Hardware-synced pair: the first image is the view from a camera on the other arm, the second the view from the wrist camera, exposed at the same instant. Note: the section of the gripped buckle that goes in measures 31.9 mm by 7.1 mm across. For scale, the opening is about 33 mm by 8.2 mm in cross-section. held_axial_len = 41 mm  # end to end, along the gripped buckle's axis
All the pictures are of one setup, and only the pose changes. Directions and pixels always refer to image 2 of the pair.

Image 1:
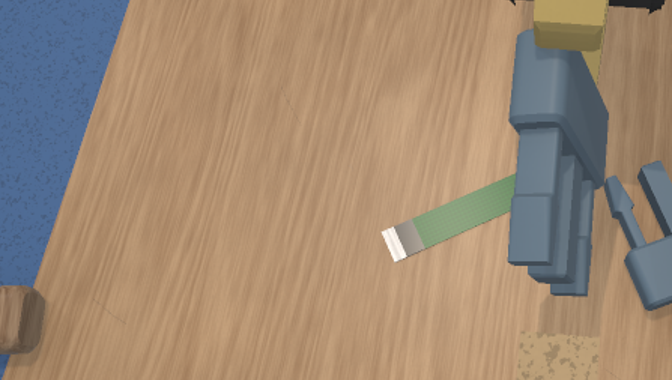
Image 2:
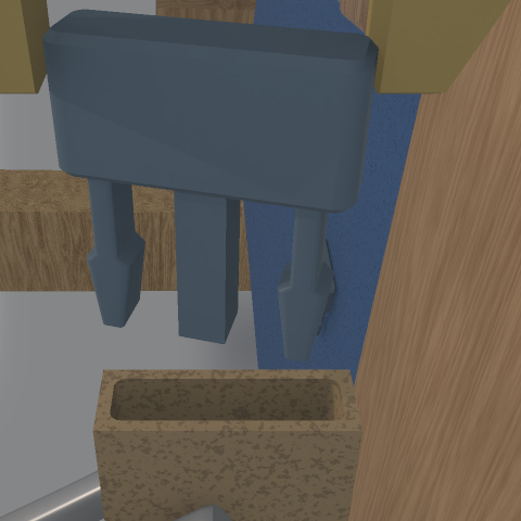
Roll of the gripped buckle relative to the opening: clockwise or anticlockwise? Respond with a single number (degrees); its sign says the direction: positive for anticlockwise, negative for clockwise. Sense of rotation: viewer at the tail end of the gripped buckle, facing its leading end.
-15.6
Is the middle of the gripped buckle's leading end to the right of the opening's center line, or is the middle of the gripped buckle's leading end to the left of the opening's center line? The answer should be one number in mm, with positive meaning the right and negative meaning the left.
-2.6
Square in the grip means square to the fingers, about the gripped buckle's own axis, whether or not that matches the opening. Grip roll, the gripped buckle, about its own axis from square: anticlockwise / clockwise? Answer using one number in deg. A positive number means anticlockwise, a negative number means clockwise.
-15.6
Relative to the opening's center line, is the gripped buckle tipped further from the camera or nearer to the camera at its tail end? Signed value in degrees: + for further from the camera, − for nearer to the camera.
0.0
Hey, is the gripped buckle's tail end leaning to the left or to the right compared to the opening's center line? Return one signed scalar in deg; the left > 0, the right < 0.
0.0

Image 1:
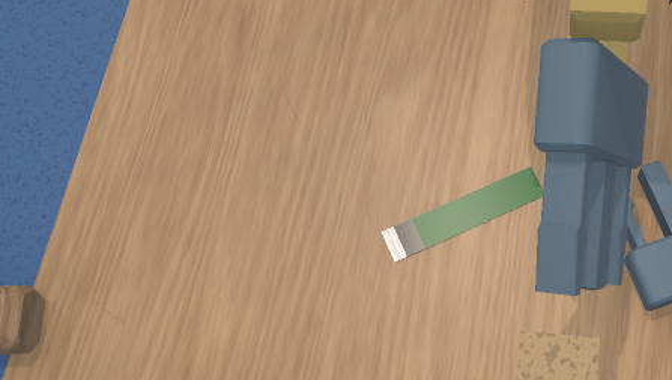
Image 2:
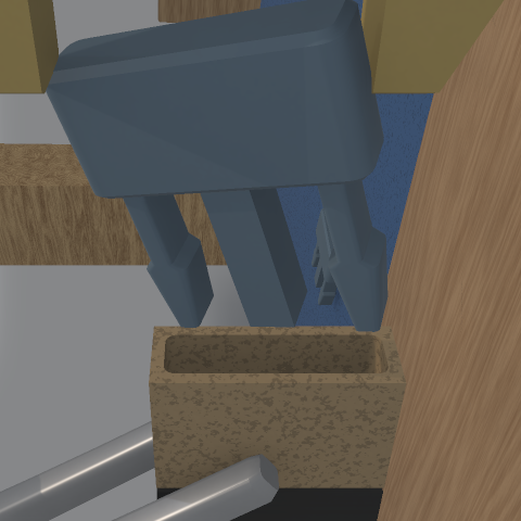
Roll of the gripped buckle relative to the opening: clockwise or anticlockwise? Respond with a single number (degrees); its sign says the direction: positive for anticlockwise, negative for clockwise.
-19.7
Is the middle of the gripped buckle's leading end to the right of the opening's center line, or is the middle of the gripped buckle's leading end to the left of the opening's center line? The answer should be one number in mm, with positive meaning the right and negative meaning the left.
0.3
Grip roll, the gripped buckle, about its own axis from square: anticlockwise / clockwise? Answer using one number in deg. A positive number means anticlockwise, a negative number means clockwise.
-19.6
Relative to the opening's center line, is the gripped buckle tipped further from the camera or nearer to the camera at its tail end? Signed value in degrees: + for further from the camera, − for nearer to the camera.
-2.3
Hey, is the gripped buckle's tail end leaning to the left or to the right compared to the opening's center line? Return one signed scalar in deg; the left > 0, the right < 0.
17.0

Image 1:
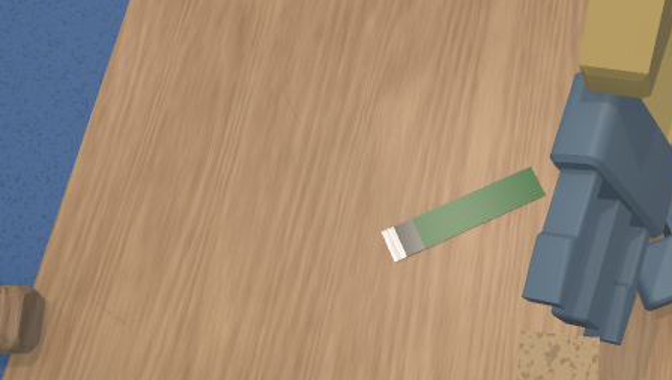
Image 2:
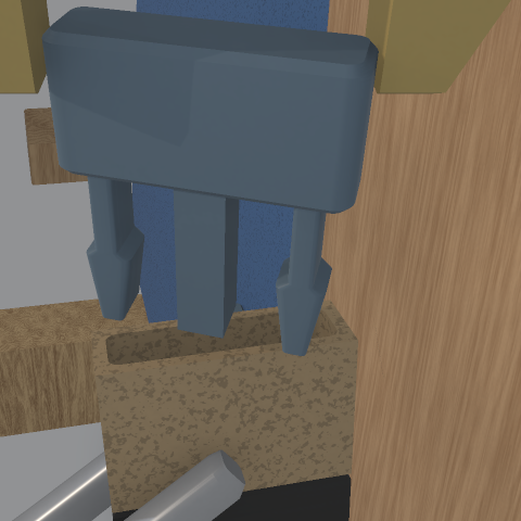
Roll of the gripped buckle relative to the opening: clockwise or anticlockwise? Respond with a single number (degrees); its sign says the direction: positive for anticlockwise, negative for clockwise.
-26.6
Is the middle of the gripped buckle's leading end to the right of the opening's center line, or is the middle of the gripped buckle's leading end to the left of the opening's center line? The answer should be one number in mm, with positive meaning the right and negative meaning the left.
-1.9
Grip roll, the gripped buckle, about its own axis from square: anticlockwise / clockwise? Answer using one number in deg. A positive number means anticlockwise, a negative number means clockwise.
-15.5
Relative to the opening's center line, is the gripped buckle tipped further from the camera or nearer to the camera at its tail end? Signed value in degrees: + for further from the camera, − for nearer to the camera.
-11.6
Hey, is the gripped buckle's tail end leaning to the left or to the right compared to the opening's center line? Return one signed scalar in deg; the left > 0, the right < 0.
-2.2

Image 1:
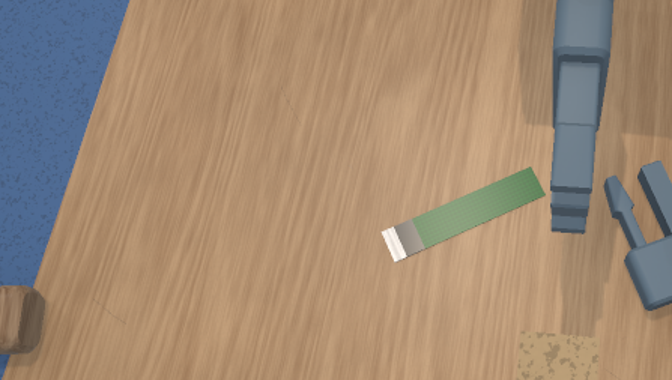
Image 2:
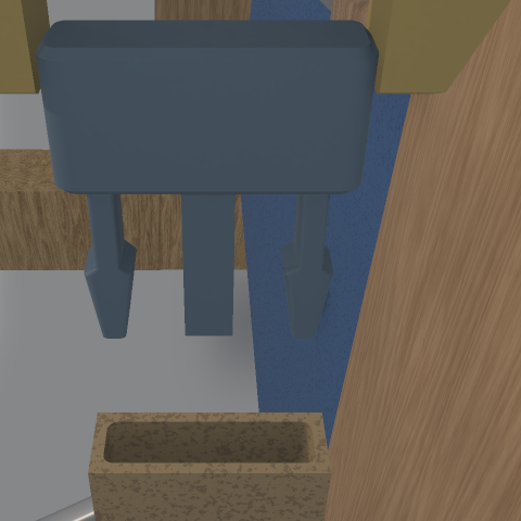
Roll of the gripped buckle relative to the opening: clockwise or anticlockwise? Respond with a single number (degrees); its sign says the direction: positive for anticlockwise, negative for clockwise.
0.0
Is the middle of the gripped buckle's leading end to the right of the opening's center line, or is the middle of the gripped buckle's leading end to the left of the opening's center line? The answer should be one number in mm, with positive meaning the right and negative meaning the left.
0.0
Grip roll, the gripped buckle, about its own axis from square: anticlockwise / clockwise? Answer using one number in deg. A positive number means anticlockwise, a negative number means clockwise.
0.0
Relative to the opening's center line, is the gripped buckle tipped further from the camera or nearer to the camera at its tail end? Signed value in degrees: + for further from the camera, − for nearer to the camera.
0.0
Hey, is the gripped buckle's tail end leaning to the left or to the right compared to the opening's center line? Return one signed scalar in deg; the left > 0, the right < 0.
0.0

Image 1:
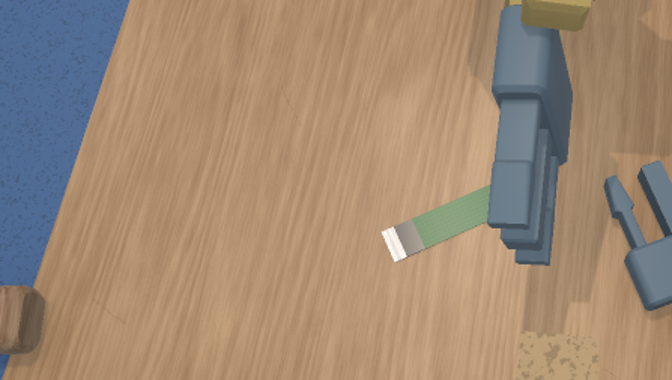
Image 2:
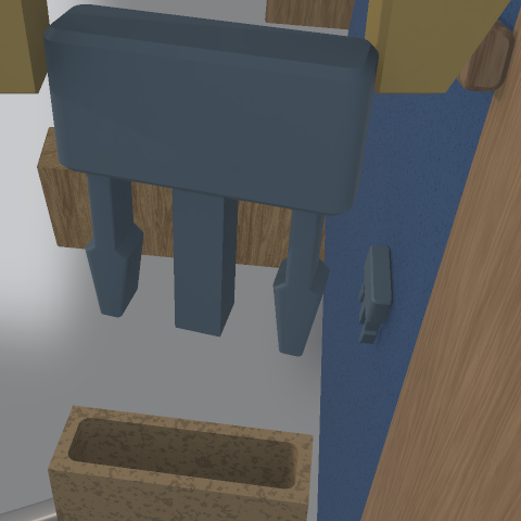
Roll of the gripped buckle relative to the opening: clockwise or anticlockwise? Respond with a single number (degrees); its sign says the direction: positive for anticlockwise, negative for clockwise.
-7.7
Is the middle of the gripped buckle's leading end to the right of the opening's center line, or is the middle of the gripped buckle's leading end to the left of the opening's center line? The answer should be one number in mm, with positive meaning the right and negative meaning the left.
3.4
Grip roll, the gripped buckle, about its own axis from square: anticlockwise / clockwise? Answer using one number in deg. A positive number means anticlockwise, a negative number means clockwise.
-16.5
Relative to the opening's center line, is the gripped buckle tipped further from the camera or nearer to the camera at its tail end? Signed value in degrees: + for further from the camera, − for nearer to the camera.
-0.6
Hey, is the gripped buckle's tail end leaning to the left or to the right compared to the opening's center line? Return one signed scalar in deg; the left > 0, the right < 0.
-0.5

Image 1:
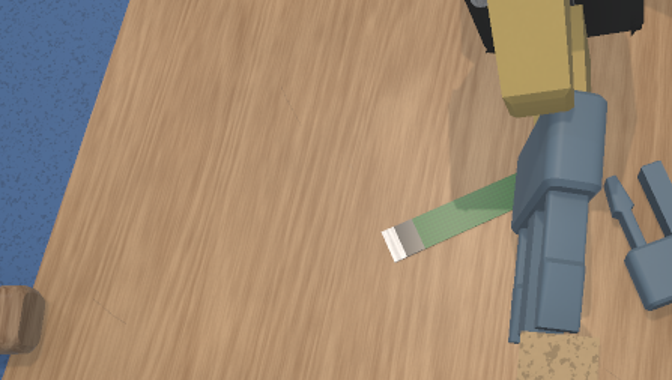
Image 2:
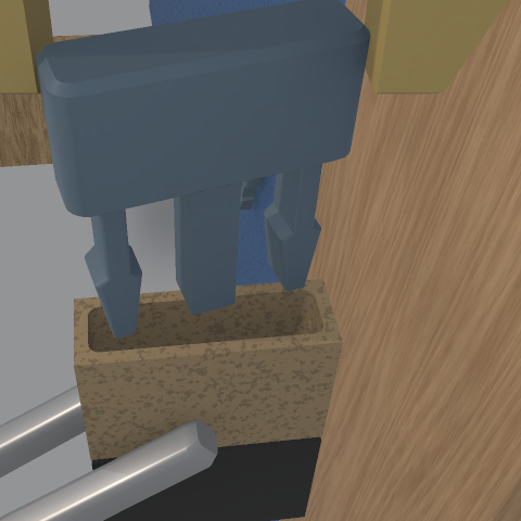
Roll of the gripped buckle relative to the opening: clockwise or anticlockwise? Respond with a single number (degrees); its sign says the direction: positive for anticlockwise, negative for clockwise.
13.3
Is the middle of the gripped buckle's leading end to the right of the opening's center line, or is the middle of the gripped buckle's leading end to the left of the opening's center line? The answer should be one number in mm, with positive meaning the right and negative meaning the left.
-0.1
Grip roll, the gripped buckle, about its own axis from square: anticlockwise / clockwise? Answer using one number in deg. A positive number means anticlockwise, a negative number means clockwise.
20.5
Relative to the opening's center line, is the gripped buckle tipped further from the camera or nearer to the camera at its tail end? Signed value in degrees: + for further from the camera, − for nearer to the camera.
-0.3
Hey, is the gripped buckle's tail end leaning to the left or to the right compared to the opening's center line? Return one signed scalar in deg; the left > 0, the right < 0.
0.1
